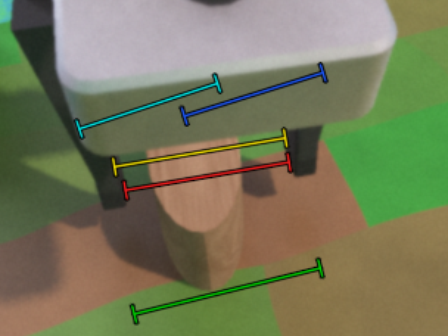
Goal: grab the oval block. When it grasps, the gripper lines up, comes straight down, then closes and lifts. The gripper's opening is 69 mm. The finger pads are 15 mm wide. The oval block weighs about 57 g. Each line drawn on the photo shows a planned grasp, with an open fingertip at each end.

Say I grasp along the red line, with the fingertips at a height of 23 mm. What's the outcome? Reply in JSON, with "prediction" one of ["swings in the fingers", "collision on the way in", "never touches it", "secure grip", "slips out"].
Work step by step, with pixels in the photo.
Open fingertips: (125, 190) and (288, 162)
Way in: clear.
The fingers overlap it by 19 mm from their tips.
Width at the pads: 35 mm
Once gripped, the pads press on it head-on.
Weight: about 57 g
Center of mass: (197, 180), 1 mm horizontally from the middle of where it's gripped
The pads can hold that.
Answer: {"prediction": "secure grip"}
